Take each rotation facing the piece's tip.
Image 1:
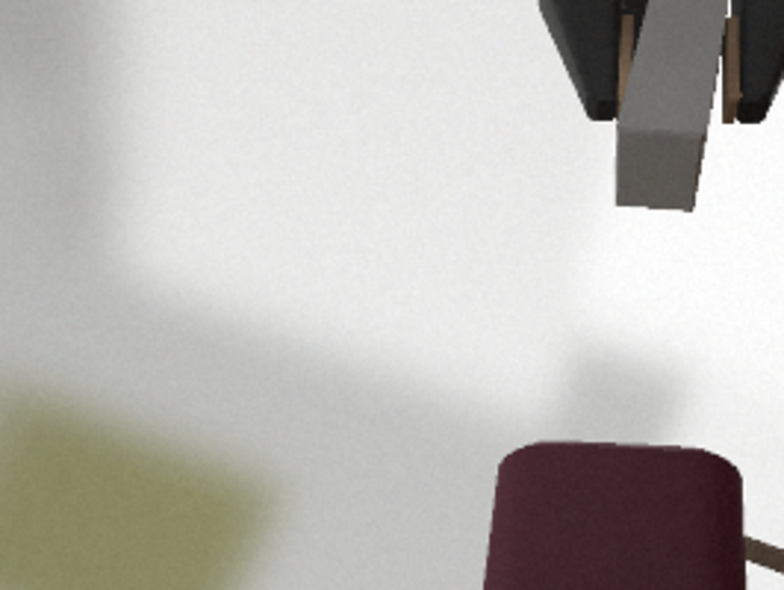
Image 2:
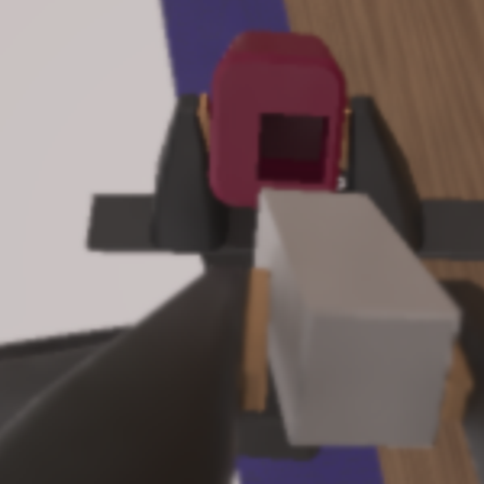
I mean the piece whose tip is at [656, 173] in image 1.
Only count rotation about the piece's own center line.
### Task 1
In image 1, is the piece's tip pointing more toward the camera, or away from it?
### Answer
toward

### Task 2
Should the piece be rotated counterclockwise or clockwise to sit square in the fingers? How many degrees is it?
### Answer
clockwise, 2°
